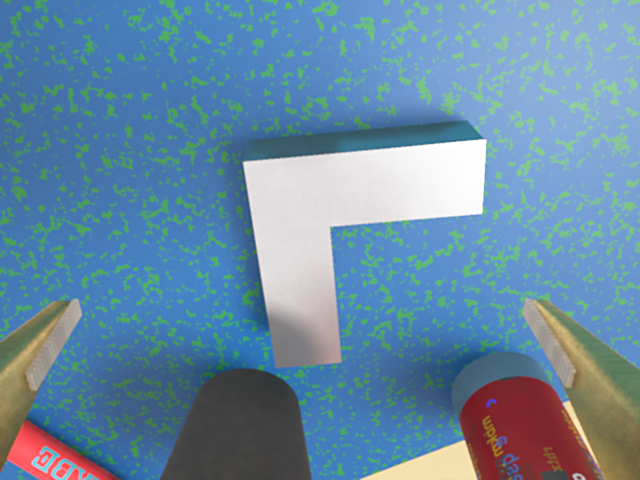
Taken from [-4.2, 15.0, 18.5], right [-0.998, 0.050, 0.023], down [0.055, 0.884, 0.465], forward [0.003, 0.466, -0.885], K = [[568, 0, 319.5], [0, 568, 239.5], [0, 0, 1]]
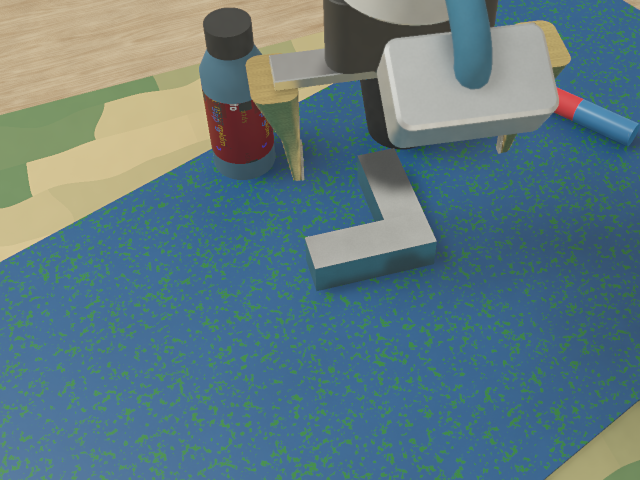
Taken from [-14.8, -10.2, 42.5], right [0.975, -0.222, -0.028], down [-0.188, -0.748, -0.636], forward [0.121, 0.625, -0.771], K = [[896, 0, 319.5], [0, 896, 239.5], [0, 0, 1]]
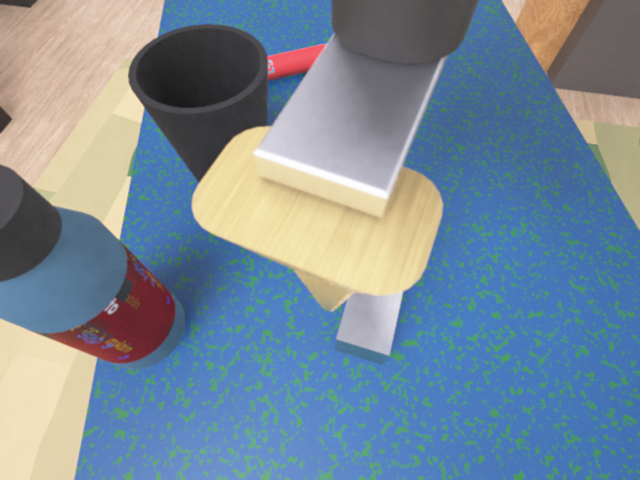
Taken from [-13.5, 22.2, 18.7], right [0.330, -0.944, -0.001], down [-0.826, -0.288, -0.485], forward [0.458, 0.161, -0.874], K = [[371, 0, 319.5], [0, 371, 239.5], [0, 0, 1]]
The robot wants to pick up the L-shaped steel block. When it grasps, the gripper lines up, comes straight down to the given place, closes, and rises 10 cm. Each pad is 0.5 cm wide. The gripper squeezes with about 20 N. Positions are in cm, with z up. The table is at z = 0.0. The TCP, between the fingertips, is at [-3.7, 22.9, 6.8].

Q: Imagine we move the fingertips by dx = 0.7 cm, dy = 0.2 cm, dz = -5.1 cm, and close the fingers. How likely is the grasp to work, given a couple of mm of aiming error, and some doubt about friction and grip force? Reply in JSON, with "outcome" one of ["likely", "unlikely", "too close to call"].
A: {"outcome": "too close to call"}

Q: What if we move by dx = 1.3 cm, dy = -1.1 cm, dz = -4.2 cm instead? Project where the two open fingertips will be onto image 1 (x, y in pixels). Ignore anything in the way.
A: [75, 200] and [437, 202]

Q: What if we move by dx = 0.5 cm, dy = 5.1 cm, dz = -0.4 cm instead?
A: [111, 447] and [483, 444]

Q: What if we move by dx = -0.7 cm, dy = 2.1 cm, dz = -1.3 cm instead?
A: [138, 342] and [522, 340]

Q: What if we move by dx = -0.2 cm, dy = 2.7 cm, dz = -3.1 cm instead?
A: [144, 322] and [487, 321]

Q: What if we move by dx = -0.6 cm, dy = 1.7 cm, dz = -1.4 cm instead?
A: [134, 328] and [520, 327]

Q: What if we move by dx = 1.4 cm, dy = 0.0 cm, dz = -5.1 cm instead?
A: [91, 219] and [426, 220]

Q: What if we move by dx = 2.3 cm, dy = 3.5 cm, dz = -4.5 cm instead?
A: [83, 319] and [400, 318]
